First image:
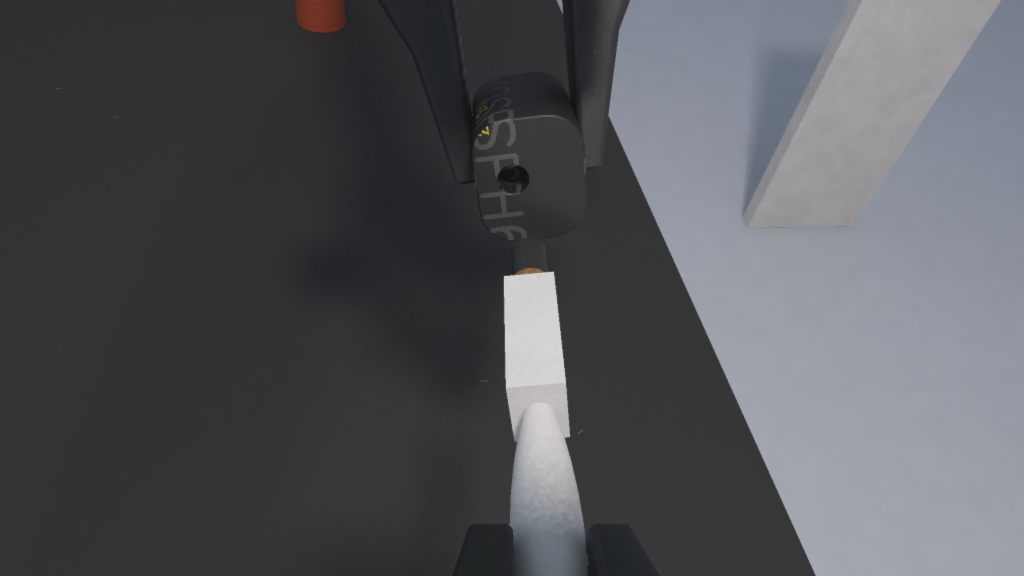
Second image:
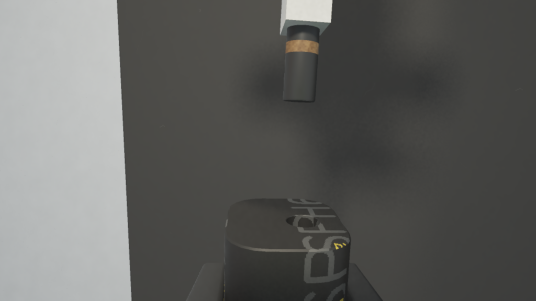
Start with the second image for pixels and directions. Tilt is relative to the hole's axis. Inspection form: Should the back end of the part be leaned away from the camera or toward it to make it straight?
The back end should be leaned 5.7° toward the camera.

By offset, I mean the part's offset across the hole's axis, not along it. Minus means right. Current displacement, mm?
2 mm

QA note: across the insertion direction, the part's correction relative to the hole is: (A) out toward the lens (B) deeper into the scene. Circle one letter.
A

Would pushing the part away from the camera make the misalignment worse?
Yes

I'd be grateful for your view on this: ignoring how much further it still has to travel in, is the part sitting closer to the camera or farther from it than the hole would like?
farther
